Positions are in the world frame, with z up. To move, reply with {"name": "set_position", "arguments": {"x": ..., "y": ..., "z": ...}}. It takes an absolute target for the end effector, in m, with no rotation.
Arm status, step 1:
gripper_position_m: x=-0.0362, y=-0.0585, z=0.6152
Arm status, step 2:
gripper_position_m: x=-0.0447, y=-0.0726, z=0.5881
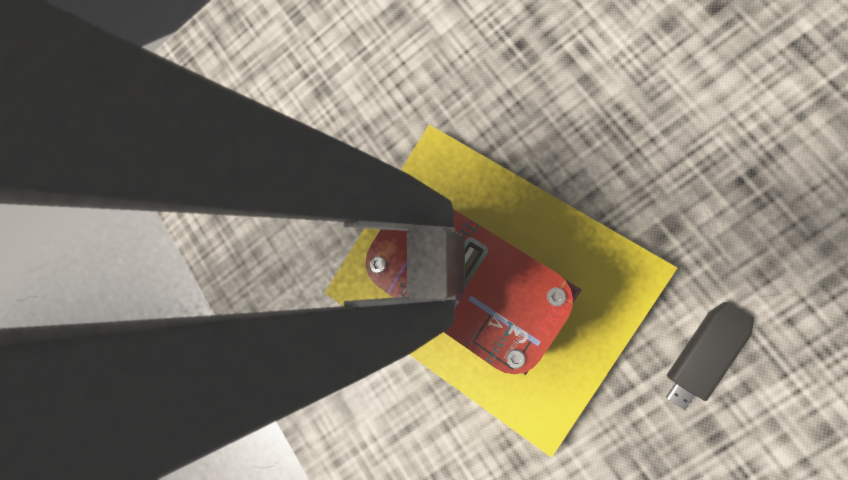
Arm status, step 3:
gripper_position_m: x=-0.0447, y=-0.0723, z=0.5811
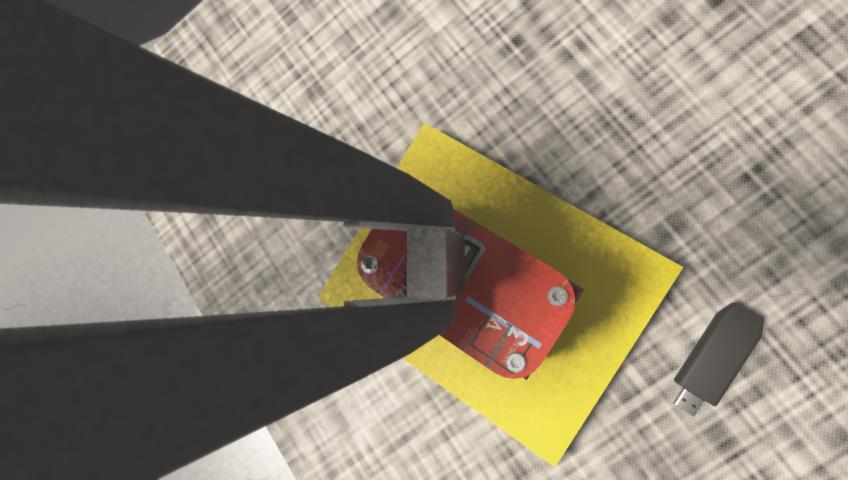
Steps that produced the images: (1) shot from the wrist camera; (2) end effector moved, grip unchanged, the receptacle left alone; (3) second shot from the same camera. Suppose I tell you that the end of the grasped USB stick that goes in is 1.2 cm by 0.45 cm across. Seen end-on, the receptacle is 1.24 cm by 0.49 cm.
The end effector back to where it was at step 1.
{"name": "set_position", "arguments": {"x": -0.0362, "y": -0.0585, "z": 0.6152}}
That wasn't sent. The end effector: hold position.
{"name": "set_position", "arguments": {"x": -0.0447, "y": -0.0723, "z": 0.5811}}
